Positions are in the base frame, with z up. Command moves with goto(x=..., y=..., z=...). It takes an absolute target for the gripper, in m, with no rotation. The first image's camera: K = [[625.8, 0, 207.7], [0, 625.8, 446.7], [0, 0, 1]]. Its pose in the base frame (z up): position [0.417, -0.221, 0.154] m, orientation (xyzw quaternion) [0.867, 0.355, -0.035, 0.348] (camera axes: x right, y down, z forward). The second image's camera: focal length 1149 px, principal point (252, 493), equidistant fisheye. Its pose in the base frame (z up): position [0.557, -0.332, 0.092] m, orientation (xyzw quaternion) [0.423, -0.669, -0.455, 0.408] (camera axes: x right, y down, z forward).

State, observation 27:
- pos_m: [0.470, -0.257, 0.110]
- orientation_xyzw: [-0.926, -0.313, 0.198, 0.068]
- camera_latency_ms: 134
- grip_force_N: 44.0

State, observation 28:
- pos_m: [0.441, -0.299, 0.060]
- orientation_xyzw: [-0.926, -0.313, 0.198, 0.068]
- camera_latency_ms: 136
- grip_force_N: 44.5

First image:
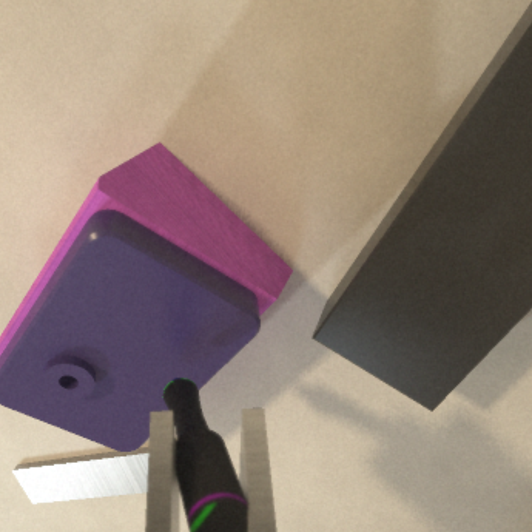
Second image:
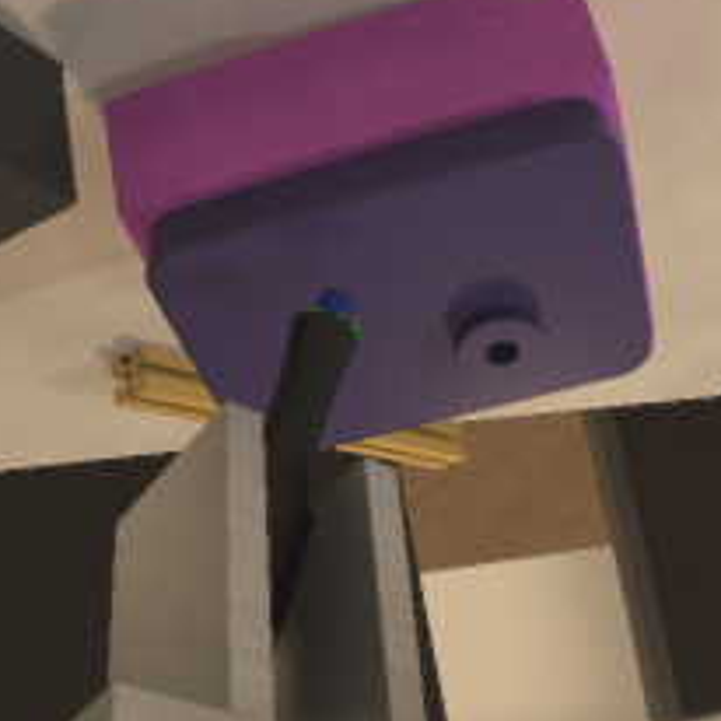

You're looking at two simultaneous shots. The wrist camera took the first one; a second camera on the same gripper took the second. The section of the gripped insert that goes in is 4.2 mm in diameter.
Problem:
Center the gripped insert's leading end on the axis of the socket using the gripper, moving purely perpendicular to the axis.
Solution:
goto(x=0.423, y=-0.316, z=0.068)

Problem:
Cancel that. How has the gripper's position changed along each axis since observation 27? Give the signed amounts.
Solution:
[-0.029, -0.042, -0.050]

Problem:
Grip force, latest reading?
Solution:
44.5 N
